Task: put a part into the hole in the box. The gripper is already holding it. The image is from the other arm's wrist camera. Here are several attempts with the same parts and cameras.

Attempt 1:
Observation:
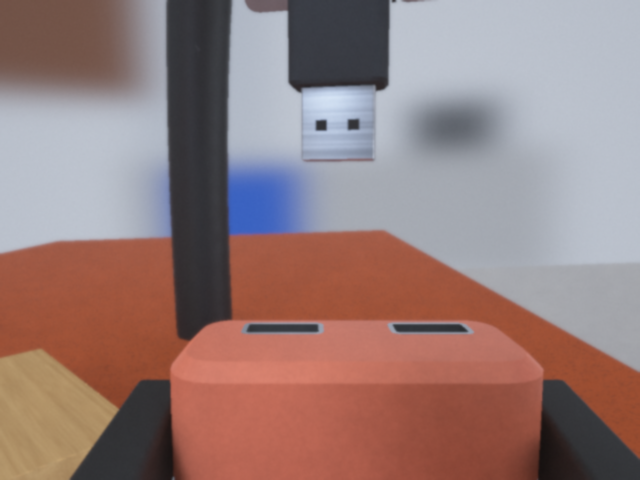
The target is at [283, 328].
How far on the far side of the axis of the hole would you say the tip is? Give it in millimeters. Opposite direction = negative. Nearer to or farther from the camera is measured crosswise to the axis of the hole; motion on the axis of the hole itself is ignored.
-2.3

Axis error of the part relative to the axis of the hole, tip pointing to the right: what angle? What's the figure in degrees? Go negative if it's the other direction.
0

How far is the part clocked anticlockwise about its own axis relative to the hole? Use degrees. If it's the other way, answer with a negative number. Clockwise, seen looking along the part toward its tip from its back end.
-10

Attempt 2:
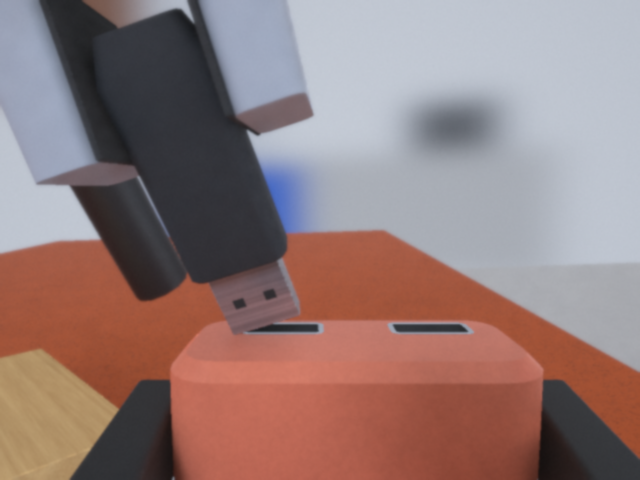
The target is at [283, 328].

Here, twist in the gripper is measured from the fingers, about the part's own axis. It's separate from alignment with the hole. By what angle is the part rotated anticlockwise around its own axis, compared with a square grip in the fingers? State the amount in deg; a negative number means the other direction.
0

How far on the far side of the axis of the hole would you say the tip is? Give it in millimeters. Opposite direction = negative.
-2.7

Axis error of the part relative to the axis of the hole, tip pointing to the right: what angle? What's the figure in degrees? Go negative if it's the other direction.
19

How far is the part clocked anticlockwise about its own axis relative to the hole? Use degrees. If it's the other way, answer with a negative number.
0
